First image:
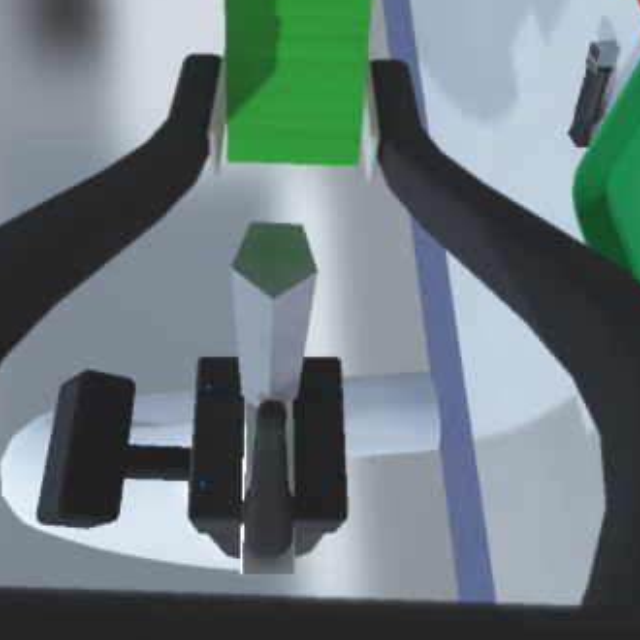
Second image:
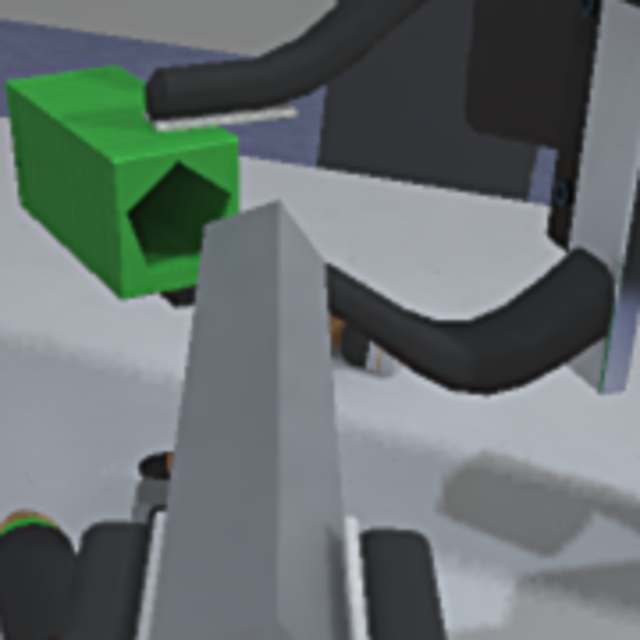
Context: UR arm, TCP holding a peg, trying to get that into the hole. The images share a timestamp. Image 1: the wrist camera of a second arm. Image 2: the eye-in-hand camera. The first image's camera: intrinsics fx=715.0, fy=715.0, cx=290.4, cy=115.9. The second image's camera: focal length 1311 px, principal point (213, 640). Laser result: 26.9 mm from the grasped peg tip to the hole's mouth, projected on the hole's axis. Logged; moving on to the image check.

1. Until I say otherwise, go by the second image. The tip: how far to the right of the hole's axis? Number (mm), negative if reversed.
-0.3
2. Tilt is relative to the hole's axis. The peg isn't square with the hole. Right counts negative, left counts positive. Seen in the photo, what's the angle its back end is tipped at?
28°
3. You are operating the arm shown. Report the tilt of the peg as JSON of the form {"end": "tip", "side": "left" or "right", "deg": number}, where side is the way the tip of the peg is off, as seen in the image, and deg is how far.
{"end": "tip", "side": "right", "deg": 28}
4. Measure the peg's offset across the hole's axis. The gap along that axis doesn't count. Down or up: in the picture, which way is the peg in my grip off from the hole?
up
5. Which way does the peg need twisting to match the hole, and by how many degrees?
Counterclockwise, 18°
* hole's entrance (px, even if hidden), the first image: (293, 135)
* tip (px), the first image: (275, 256)
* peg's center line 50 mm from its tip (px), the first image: (271, 338)
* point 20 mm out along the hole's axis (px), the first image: (291, 228)
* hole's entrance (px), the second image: (180, 221)
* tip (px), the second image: (259, 261)
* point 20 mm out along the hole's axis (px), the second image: (238, 265)
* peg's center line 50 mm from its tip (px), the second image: (252, 432)
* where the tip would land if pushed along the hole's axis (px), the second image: (178, 202)
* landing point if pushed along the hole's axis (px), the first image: (277, 134)
